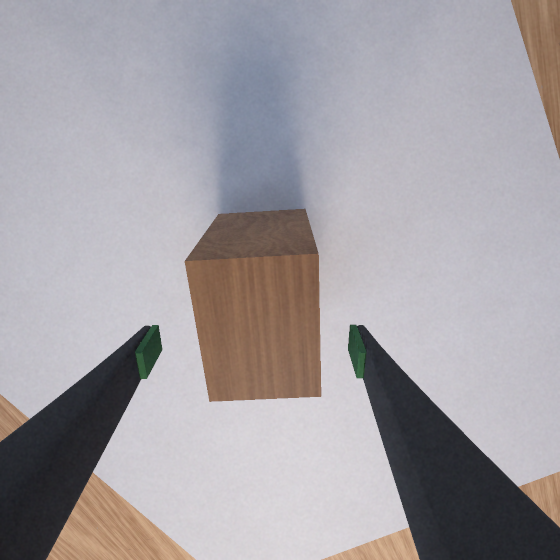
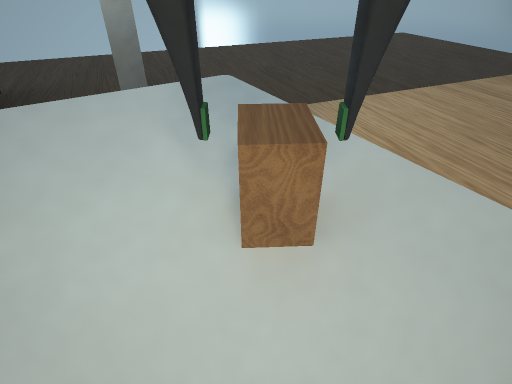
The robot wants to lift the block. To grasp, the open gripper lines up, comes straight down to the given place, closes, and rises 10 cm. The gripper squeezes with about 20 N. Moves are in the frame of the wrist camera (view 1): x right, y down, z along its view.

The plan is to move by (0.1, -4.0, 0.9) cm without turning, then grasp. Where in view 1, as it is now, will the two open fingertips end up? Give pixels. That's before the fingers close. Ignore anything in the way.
(170, 232) and (345, 232)

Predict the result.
It's held firmly, and lifts cleanly.

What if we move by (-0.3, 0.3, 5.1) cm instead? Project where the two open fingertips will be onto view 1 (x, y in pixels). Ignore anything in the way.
(188, 327) and (323, 327)

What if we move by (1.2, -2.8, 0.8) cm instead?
(198, 261) and (375, 261)

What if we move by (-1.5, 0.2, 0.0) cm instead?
(118, 343) and (306, 342)

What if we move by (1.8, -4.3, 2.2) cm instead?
(220, 228) and (381, 228)
